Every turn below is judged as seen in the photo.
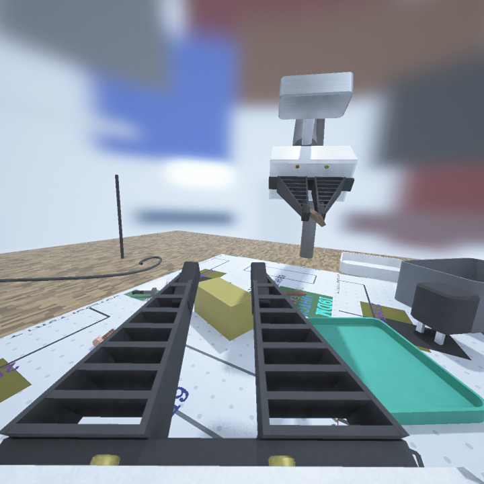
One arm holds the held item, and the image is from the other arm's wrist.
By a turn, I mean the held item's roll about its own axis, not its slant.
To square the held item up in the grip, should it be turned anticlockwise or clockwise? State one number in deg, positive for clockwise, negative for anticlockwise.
31

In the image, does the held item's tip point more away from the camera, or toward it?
Toward
